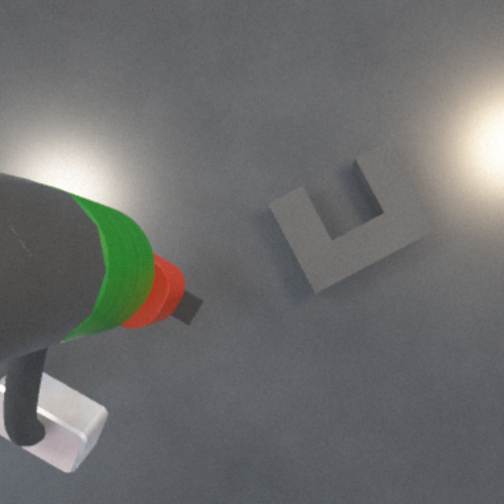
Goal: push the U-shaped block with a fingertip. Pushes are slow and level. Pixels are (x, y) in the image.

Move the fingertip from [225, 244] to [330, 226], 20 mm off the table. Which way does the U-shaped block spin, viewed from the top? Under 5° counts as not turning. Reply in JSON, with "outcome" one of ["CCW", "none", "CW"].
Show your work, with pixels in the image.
In the image, it goes mostly right.
The center of mass is at [354, 224].
The push's line passes through the center of mass.
Pushing right, through the center of mass, slides it with almost no turn.
Answer: {"outcome": "none"}
